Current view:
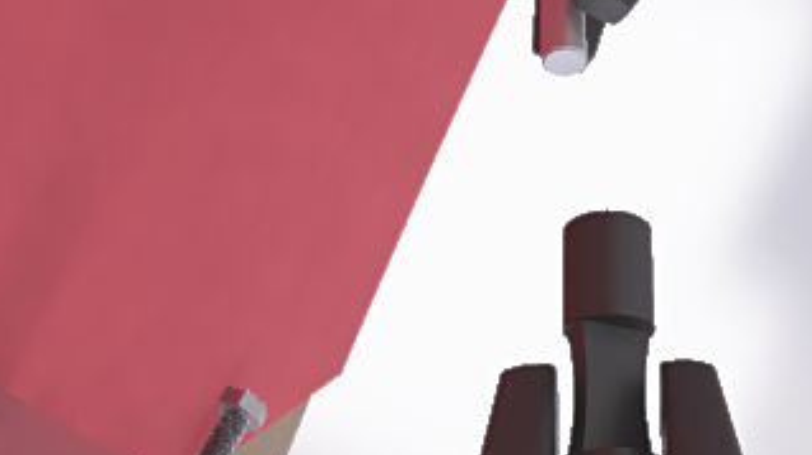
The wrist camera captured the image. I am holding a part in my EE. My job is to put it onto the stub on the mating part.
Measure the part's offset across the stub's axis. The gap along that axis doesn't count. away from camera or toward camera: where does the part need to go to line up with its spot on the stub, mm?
away from camera, 1 mm
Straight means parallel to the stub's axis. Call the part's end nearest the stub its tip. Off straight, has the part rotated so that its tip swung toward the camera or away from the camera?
Toward the camera
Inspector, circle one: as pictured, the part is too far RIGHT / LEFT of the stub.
Right
